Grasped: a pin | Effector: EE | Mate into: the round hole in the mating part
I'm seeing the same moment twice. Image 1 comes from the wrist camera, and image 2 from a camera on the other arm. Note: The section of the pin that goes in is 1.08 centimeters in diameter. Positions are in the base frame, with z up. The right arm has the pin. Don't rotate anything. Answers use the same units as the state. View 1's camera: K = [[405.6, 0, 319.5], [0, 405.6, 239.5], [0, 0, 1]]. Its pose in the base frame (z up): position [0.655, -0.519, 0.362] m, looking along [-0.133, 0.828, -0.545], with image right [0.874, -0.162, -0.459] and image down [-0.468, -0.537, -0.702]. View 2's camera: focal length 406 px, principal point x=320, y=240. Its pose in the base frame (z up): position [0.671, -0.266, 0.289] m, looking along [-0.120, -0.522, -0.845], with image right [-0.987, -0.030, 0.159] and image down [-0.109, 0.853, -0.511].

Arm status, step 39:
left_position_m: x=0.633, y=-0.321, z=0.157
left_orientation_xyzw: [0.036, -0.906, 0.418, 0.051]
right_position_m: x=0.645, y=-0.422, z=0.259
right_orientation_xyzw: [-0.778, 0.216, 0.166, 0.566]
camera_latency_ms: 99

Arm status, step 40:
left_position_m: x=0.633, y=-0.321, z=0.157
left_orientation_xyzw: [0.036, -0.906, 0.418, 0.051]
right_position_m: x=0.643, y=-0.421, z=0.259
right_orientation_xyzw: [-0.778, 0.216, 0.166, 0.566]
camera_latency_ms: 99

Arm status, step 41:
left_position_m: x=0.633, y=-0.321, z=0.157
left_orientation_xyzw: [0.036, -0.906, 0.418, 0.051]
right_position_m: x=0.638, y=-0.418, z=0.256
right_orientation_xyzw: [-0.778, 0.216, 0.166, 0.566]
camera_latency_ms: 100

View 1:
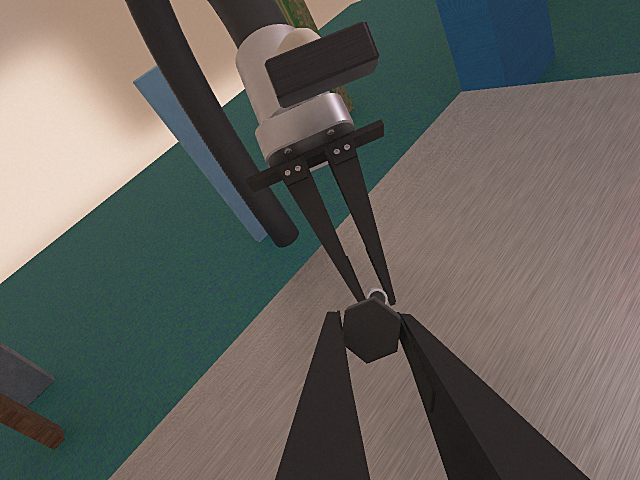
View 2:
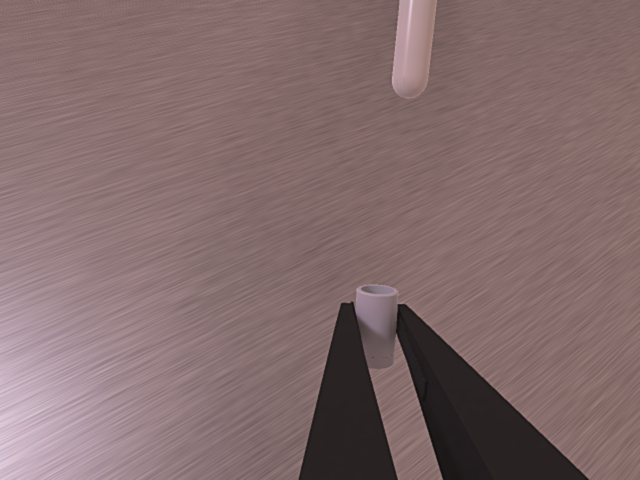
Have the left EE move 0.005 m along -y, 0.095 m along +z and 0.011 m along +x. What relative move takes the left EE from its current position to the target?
x=0.011, y=-0.005, z=0.095
